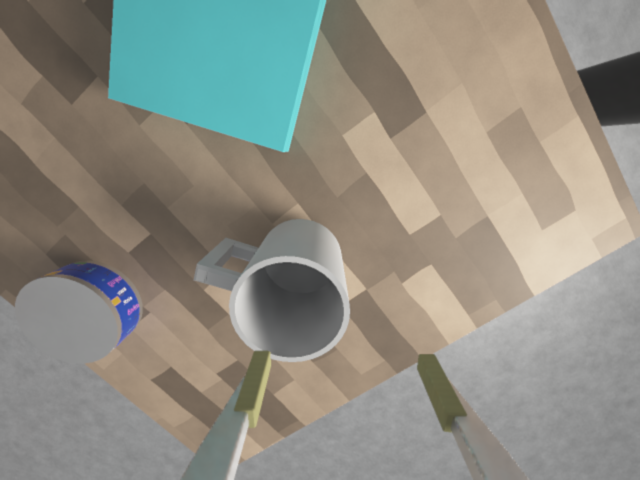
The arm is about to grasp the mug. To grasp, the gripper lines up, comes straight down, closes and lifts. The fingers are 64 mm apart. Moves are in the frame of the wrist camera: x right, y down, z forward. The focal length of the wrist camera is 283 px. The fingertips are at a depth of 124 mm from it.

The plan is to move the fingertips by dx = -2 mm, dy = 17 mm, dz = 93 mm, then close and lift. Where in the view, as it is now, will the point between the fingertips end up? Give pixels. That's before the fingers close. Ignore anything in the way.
[331, 330]

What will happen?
A finger hits the mug on the way in.
